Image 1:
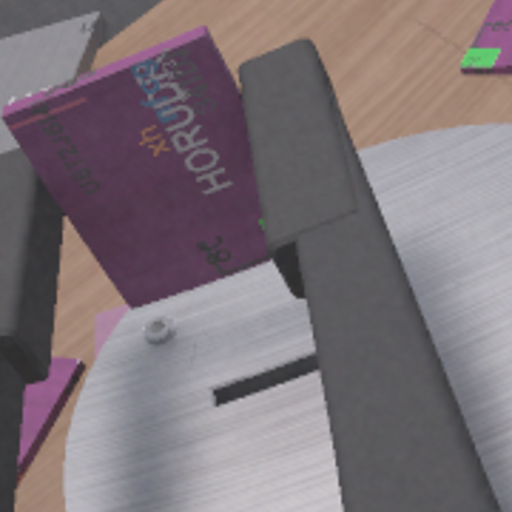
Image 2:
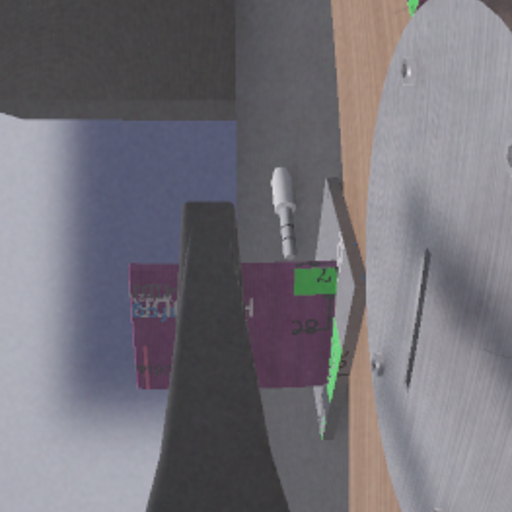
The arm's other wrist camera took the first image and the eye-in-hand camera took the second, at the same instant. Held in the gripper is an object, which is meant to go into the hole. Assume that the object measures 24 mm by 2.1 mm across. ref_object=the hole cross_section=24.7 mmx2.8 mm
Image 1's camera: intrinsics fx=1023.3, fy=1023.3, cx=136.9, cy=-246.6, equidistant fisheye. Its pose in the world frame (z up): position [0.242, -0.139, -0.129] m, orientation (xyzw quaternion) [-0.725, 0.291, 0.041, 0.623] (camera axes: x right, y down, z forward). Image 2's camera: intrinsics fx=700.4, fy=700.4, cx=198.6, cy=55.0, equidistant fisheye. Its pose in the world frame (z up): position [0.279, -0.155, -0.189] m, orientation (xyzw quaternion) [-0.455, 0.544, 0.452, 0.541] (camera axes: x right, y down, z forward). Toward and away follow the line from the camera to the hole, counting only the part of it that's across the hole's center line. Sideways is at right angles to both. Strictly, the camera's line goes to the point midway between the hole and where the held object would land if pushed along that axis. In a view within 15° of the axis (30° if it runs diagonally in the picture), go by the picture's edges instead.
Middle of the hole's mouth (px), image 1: (311, 361)
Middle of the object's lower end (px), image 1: (223, 273)
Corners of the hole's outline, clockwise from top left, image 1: (212, 388), (406, 313), (412, 330), (214, 405)
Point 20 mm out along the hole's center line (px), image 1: (248, 255)
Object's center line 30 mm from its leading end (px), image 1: (109, 86)
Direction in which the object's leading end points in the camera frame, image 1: [0.44, 0.88, 0.20]
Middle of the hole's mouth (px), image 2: (416, 322)
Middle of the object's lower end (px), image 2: (332, 326)
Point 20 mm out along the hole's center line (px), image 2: (284, 330)
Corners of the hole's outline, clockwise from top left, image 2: (424, 246), (430, 254), (407, 392), (403, 381)
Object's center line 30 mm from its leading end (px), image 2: (145, 329)
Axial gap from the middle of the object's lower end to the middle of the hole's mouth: 10.9 mm
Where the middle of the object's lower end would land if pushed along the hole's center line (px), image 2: (397, 322)
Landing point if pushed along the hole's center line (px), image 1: (256, 327)

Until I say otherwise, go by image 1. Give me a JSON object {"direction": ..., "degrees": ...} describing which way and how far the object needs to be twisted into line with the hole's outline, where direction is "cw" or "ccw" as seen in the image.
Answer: {"direction": "ccw", "degrees": 2}

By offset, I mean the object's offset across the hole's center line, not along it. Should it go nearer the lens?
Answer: Yes

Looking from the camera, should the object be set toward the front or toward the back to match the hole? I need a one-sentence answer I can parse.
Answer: It should be set toward the front.

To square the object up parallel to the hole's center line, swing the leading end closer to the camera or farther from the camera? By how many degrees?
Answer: Farther, 2°

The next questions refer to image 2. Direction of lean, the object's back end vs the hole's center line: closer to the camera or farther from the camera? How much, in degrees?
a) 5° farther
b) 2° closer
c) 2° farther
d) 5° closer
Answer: c
